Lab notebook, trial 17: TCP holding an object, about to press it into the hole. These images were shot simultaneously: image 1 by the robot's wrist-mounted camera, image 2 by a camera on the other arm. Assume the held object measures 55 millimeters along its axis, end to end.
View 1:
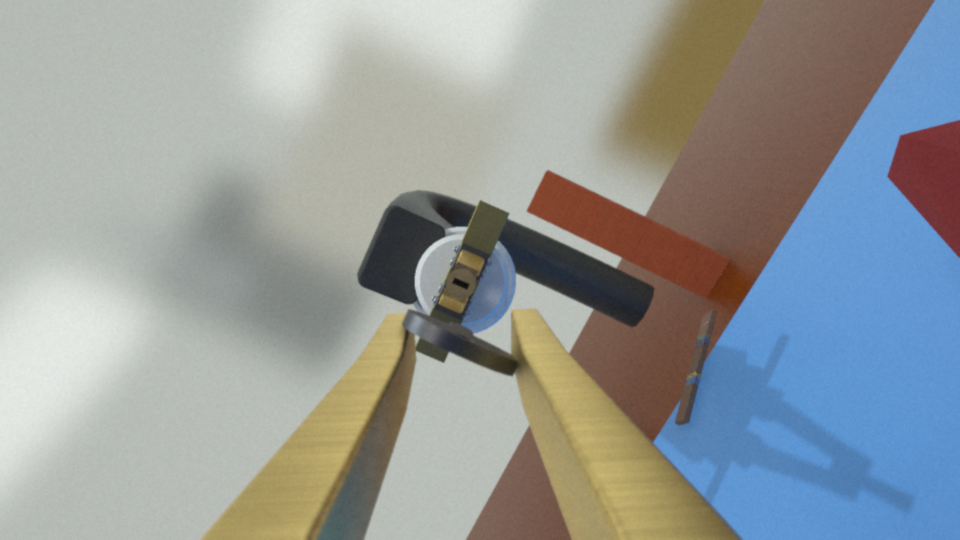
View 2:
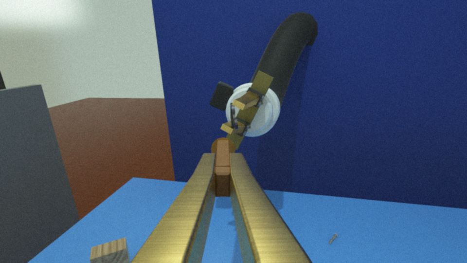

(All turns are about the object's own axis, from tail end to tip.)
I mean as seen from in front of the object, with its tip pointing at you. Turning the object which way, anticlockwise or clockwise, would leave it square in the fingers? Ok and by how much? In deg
Clockwise, 27°
